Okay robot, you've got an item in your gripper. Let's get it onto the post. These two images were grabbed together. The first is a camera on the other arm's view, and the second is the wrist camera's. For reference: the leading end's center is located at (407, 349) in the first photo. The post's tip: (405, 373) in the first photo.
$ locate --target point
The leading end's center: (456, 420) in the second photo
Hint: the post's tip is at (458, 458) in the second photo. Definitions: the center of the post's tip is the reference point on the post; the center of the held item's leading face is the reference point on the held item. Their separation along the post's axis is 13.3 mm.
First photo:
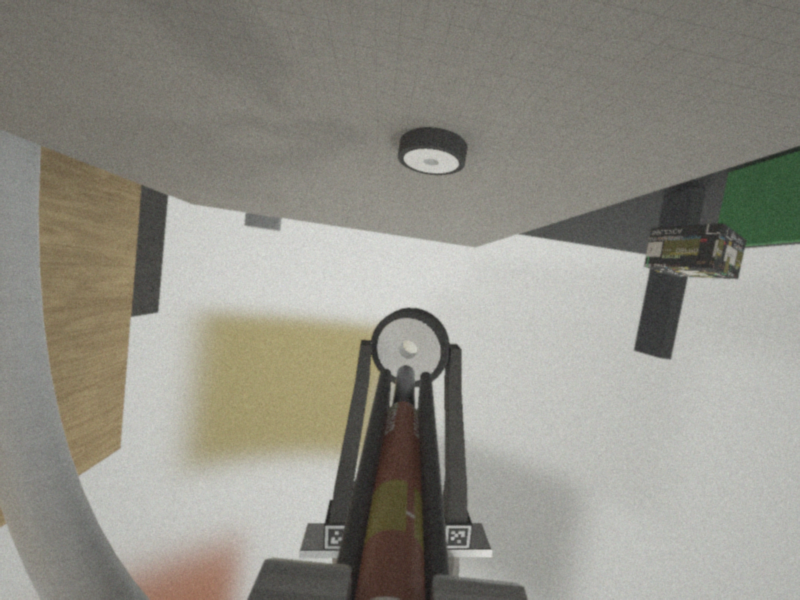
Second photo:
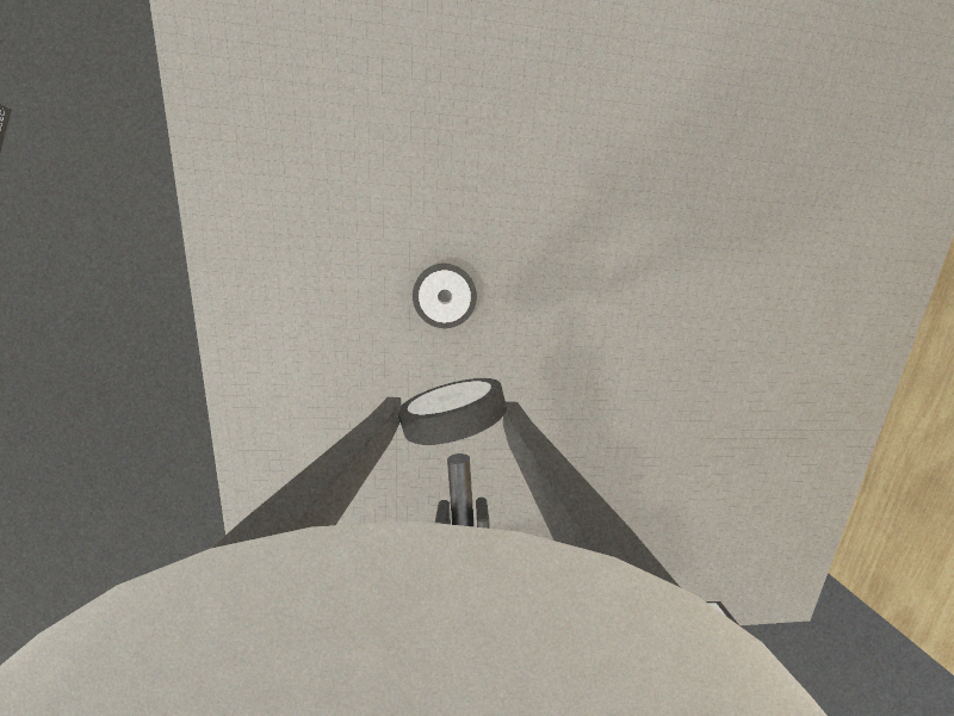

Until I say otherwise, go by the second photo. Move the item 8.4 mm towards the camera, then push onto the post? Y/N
No. Tilt the item's back end 11° right, pivoting on its leading end. Then make that move, and push it straight on.
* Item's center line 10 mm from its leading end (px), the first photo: (411, 344)
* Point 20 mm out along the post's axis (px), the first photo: (406, 360)
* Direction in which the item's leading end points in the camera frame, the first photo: [-0.23, 0.13, -0.96]
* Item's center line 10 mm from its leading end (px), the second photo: (450, 398)
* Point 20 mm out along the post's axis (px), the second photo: (455, 412)
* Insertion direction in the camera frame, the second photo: [0.06, 0.98, 0.20]
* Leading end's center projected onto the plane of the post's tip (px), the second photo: (458, 449)
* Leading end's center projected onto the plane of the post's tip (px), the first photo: (407, 358)

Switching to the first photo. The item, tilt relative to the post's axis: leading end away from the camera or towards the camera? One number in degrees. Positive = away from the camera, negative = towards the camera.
0
